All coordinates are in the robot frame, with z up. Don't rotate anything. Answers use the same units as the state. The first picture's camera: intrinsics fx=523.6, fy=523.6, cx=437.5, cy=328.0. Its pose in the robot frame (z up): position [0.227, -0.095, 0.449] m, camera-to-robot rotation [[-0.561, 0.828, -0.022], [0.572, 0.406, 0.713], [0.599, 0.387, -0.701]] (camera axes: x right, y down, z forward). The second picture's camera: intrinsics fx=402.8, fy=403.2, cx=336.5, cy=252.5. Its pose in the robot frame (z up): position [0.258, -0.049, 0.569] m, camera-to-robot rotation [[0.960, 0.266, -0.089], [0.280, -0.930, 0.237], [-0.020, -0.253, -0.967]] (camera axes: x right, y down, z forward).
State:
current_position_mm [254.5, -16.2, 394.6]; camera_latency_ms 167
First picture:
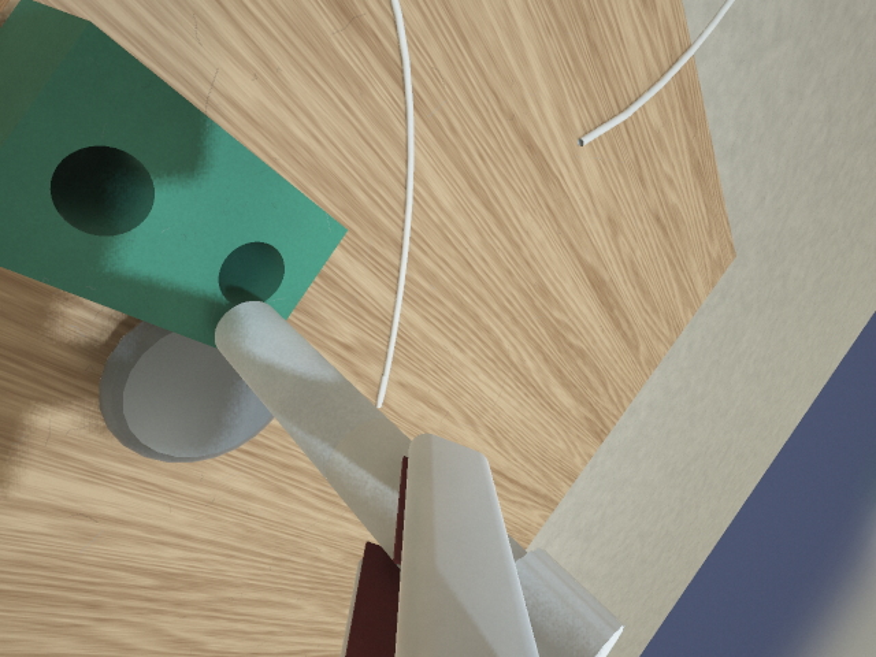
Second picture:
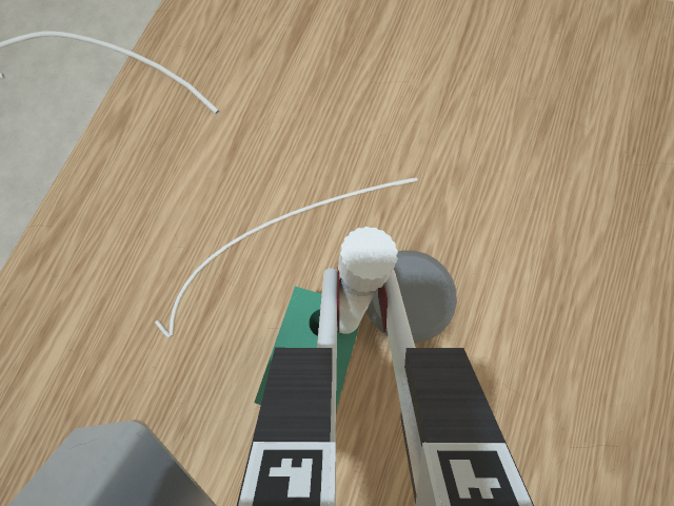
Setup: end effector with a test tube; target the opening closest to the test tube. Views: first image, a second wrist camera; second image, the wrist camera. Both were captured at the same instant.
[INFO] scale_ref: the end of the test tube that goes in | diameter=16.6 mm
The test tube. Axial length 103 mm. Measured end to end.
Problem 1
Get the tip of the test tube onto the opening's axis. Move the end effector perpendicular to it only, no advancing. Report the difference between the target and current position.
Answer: [-12.3, -4.2, 0.7]
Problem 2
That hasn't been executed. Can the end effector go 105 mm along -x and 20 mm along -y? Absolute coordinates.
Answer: [149.5, -36.2, 394.6]
